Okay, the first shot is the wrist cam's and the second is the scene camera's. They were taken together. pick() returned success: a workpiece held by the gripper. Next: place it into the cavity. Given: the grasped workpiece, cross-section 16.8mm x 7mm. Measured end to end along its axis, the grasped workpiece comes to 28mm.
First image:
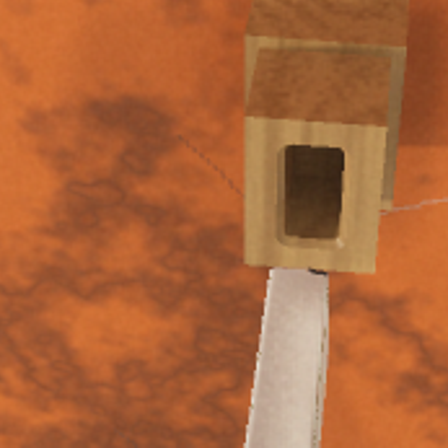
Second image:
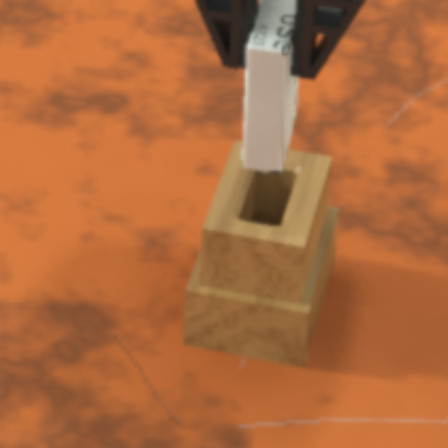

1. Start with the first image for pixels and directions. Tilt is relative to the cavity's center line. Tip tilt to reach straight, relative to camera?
7° away from the camera.
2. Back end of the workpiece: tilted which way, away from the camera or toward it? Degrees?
Away from the camera, 7°
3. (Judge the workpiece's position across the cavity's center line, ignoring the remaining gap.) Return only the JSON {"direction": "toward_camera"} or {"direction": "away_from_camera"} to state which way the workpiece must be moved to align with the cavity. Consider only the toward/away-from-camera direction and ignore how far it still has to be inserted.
{"direction": "toward_camera"}
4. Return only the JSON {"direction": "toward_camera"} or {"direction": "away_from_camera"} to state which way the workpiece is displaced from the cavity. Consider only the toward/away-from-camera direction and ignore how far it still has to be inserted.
{"direction": "away_from_camera"}
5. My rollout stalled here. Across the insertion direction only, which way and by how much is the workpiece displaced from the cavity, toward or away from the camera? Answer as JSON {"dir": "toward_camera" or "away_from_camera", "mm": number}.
{"dir": "away_from_camera", "mm": 3.2}
